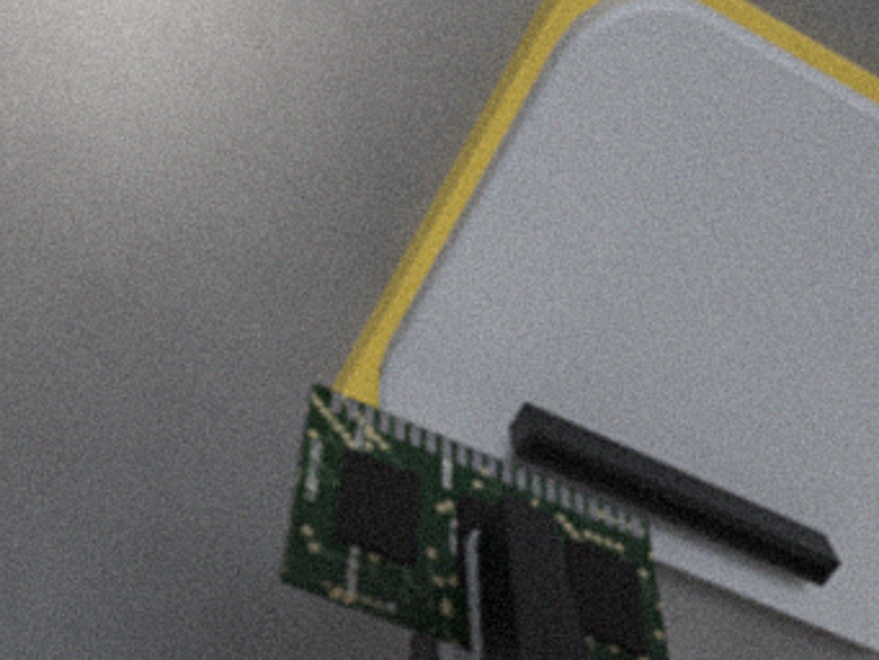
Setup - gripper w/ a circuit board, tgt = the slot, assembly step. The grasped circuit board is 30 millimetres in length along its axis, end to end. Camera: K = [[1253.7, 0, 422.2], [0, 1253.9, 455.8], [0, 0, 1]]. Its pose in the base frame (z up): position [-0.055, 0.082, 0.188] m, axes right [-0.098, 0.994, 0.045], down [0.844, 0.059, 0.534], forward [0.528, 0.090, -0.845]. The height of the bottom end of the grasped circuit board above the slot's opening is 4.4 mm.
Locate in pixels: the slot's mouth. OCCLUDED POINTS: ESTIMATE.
[684, 513]
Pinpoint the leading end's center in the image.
[484, 457]
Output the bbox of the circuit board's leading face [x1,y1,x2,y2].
[311, 382, 645, 527]
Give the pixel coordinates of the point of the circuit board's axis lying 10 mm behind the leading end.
[485, 515]
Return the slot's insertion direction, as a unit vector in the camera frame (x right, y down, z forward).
[-0.04, -0.53, 0.84]
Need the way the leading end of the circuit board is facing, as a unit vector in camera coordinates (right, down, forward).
[0.03, -0.64, 0.76]
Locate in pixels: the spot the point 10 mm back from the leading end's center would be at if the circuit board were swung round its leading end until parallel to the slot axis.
[492, 505]
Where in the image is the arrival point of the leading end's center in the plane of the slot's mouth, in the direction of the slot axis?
[481, 438]
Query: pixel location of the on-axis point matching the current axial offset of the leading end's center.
[691, 533]
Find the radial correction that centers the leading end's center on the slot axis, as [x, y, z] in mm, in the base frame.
[9.3, 27.3, 0.0]
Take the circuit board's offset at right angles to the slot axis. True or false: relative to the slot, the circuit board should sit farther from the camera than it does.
True
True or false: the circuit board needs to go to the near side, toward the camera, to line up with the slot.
False
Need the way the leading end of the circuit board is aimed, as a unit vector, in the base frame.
[-0.14, 0.06, -0.99]
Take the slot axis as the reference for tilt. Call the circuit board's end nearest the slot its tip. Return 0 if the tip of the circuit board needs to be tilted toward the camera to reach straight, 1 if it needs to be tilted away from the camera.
1
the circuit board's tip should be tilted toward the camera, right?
no
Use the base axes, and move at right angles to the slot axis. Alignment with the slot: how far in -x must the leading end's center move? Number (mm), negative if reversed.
-9.3
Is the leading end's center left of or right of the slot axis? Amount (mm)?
Left, 21.6 mm
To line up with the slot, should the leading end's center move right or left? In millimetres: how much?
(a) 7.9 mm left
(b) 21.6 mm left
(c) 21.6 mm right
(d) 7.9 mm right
c
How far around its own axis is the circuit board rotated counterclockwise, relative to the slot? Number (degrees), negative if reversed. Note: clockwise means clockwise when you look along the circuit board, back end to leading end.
+1
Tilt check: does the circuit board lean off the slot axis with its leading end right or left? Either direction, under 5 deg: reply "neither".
Right
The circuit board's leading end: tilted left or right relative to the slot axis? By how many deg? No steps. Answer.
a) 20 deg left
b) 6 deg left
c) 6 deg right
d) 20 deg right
c
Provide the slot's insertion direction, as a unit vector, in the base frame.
[0.00, 0.00, -1.00]
